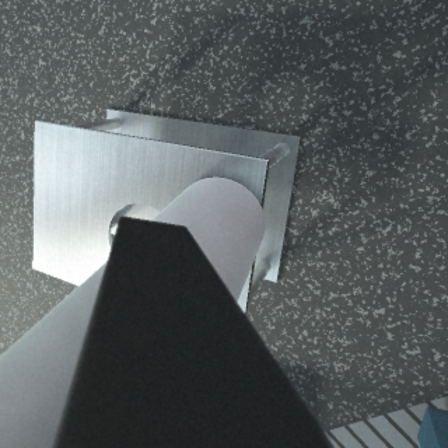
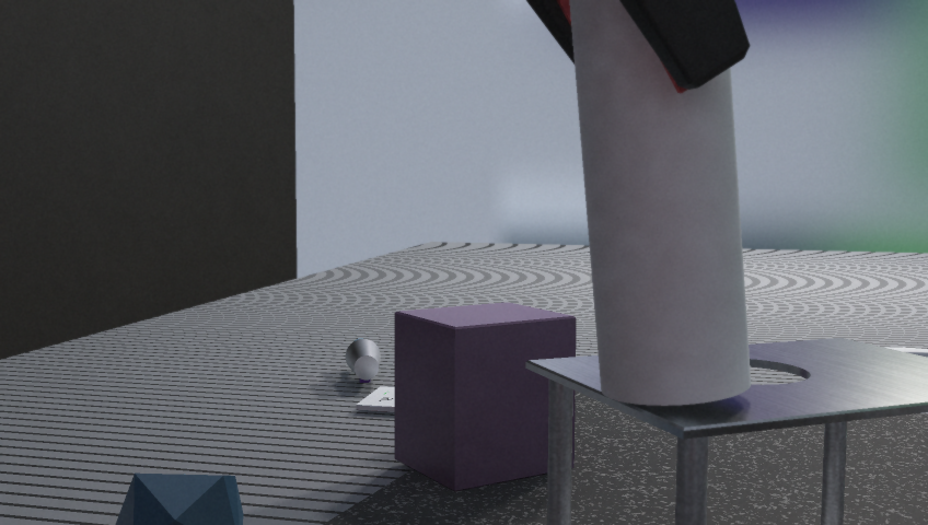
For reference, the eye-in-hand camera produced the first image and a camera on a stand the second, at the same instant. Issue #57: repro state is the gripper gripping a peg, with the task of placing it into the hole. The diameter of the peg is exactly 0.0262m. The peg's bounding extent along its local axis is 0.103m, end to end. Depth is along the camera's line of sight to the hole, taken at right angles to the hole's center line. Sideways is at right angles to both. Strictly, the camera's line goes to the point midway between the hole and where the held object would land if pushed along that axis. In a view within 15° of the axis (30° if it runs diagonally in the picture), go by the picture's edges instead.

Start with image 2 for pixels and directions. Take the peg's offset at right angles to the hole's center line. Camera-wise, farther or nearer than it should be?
Nearer

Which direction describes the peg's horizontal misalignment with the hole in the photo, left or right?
Left

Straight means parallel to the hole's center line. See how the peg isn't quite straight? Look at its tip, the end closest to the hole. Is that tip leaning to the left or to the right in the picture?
Right

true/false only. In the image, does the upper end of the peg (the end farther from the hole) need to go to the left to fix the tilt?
false

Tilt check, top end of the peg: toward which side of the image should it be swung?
Right

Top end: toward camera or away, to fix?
away
